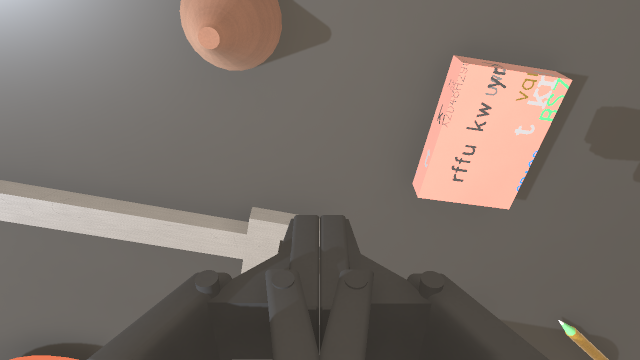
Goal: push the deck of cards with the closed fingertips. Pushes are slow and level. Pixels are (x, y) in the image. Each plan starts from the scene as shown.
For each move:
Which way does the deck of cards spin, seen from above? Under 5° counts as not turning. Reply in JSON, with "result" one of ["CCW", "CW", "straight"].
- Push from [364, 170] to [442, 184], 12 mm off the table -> {"result": "CCW"}
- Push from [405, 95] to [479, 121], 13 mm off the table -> {"result": "CW"}
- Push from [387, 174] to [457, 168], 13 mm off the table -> {"result": "CCW"}
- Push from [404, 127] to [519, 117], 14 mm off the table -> {"result": "CW"}
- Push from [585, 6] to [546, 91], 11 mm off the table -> {"result": "CW"}
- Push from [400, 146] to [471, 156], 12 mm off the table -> {"result": "CCW"}
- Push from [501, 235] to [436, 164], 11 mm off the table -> {"result": "CW"}
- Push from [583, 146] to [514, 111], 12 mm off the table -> {"result": "CCW"}
